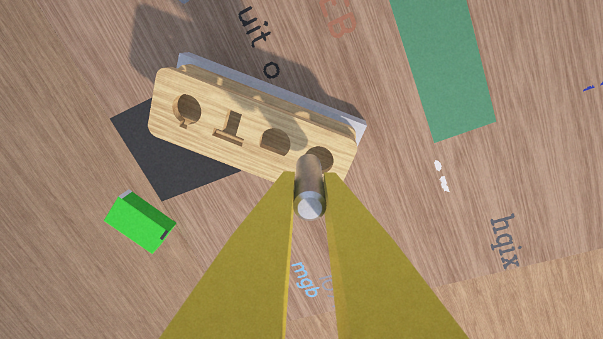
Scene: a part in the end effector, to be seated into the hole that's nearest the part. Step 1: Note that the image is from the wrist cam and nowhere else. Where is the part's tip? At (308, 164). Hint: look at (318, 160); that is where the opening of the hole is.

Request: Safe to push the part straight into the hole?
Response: Not yet. Swing the part's rear end 6° left and 3° farther from the camera, pivoting on its tip. Move the part 5.2 mm right. Then push it straight in.
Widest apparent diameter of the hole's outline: 30 px
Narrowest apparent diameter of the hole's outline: 28 px
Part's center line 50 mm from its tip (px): (309, 202)
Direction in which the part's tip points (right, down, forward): [0.01, -0.35, 0.94]
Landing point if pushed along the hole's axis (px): (310, 157)
